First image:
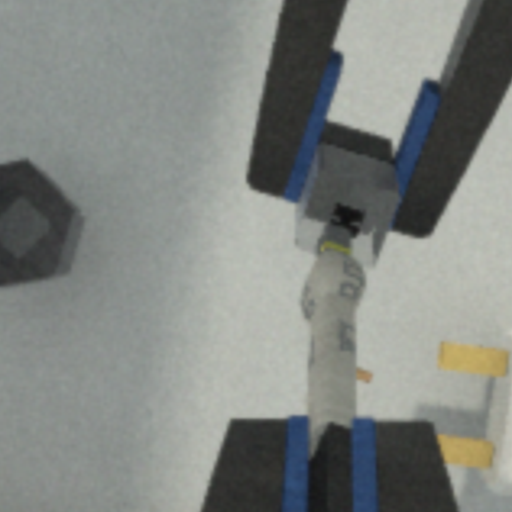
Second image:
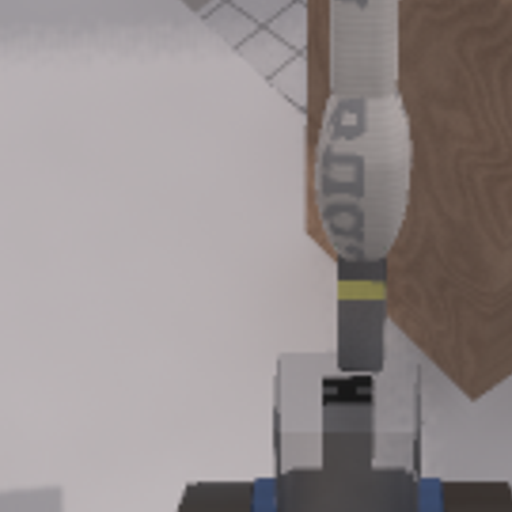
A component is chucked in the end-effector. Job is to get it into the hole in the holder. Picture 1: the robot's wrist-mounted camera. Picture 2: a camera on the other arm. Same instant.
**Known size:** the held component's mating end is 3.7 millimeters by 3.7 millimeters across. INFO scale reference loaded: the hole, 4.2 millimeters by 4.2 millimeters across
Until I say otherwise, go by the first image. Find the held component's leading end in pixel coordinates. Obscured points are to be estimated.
[333, 235]
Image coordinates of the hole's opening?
[346, 221]
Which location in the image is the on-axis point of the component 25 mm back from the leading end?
[332, 320]
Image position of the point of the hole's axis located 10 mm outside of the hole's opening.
[347, 249]
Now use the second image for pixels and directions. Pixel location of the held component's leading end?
[361, 362]
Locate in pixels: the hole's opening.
[347, 390]
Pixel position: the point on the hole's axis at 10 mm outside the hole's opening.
[347, 283]
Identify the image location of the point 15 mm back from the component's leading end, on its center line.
[363, 193]
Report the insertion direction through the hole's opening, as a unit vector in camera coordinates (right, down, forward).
[0.02, 0.76, 0.65]
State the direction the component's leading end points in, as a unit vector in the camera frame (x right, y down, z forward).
[0.02, 0.79, 0.62]
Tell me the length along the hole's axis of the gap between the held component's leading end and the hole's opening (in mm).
1.4
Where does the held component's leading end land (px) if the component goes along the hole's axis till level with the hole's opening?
[361, 376]
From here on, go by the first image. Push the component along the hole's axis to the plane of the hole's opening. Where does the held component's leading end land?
[333, 232]
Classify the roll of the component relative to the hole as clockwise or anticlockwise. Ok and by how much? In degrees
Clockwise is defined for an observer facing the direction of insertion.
Unclear from this view: probably between 14° clockwise and 17° anticlockwise. A closer look or another angle would help.
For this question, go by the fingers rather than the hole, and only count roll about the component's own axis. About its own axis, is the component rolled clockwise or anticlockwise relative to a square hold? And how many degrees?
Hard to tell from this view: somewhere between 31° clockwise and 1° clockwise. I'd look again from closer, or from another side.
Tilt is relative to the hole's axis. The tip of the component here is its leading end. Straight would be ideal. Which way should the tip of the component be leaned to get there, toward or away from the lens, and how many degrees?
Away from the lens, 2°
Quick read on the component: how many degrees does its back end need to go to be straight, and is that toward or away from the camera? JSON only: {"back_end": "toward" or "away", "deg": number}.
{"back_end": "toward", "deg": 2}
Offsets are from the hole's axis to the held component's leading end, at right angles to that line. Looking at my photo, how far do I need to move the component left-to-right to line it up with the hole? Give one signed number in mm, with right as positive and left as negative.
+1.8 mm
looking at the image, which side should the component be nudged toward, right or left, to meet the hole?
right
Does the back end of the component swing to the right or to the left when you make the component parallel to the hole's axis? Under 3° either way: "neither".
neither
